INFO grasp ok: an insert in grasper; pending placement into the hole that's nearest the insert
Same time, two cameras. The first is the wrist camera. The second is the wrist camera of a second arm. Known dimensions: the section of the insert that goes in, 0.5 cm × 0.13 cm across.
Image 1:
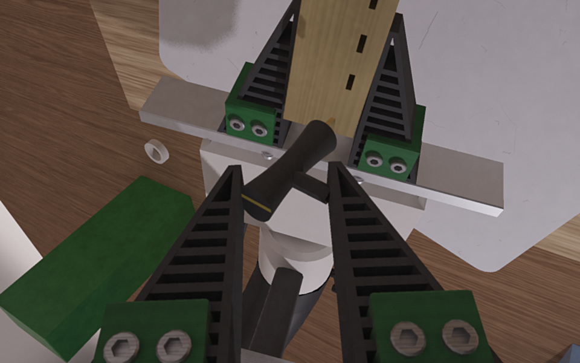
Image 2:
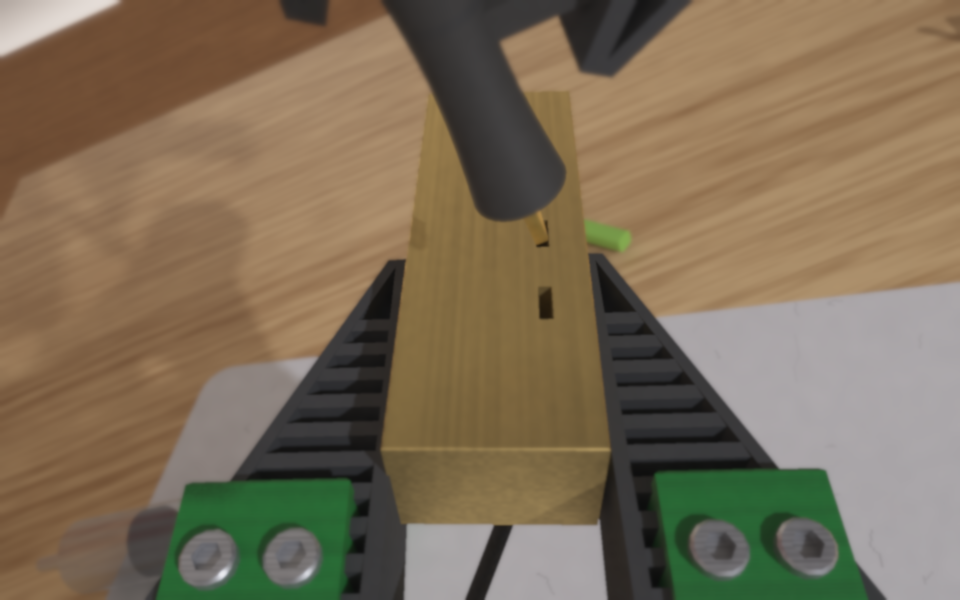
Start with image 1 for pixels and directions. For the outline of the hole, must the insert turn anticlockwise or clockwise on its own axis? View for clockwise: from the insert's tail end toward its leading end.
Clockwise

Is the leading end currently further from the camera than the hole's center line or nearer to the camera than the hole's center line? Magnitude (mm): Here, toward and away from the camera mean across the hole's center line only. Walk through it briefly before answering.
Image 1: leading end at (332,125), hole at (350,82)
Image 2: leading end at (538,227), hole at (545,302)
Let g be the gap along the axis, d the offset away from image 1's camera, and s the offset to the right in image 1
s ≈ -1.3 mm
In image 1 it looks 11.8 mm out along the axis: 0.59 g + 0.81 d + 0.01 s = 11.8
In image 2 it looks 7.5 mm out along the axis: 0.69 g - 0.72 d + 0.05 s = 7.5
Solving: g = 14.9 mm, d = 3.7 mm
Final answer: Further, 3.7 mm

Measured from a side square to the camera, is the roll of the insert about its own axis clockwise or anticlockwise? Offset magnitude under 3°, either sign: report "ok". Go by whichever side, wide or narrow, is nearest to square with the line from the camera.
Anticlockwise

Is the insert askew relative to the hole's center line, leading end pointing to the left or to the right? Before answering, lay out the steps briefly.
Leading end at (332,125)
30 mm back along its center line: (264,193)
If it were straight, that would be at (306,212)
The difference has a component of 45.6 px to the left
At about 4.44 px/mm, that's 45.6 / 4.44 = 10.3 mm
Its tail end leans asin(10.3 / 30) = 20° that way, so its leading end points to the right
Final answer: Right

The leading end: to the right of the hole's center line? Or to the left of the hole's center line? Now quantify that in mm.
Left, 1.3 mm
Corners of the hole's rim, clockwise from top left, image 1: (349,73), (355,75), (351,90), (345,89)
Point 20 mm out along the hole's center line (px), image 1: (336,129)
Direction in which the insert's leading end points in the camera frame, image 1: [0.57, -0.59, 0.56]
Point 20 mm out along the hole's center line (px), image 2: (551,163)
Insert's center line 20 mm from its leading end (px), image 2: (460,56)
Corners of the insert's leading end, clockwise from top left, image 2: (528,215), (540,210), (549,240), (536,245)
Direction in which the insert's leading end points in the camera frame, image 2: [0.38, 0.64, 0.67]
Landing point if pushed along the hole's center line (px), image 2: (535,325)
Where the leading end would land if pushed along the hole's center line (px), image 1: (342,91)
